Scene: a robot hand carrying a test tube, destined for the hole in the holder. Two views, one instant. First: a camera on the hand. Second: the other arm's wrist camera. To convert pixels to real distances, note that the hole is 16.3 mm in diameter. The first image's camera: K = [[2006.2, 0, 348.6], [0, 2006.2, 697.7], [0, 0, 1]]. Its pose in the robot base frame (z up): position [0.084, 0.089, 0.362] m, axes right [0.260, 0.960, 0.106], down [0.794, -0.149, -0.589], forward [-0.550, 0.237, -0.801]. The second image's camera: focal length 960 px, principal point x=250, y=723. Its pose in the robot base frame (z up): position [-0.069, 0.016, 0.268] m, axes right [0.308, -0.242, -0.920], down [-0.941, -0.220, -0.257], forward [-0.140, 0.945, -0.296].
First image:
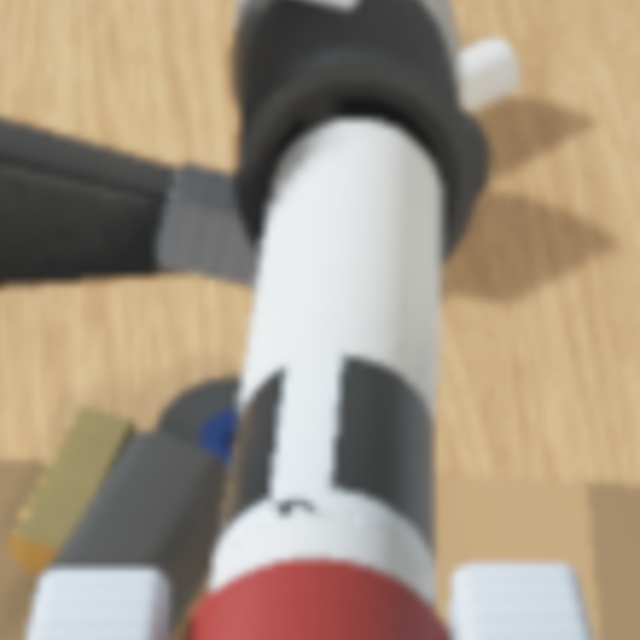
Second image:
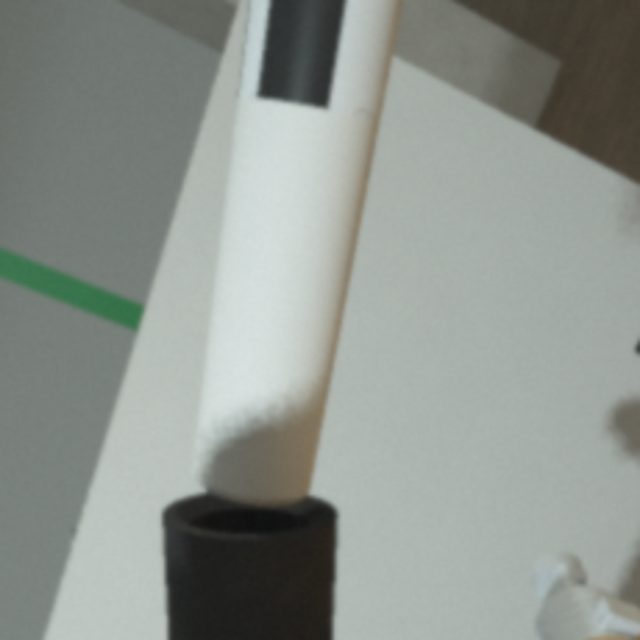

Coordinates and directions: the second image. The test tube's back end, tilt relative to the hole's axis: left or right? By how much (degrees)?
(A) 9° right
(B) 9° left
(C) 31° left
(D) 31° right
A
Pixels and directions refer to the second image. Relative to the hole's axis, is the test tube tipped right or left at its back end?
Right
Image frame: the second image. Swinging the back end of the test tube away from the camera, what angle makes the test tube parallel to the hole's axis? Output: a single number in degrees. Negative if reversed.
1
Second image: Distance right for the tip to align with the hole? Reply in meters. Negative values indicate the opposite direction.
0.0000
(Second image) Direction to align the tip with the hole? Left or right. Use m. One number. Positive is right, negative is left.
0.0000
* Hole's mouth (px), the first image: x=356, y=185
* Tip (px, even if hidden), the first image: x=357, y=196
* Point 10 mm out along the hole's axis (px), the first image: x=359, y=219
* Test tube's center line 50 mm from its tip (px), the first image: x=332, y=499
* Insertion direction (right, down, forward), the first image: [-0.02, -0.53, 0.85]
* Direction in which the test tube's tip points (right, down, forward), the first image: [0.04, -0.65, 0.76]
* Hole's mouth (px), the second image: x=250, y=511
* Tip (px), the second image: x=250, y=487
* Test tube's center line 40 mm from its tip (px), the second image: x=305, y=132
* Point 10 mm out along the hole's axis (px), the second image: x=249, y=434
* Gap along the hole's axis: 0.0032 m
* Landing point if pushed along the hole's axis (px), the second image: x=250, y=511
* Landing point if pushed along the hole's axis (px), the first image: x=356, y=185
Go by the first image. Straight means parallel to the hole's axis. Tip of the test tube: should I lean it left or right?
Left.
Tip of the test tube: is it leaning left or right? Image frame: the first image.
Right.
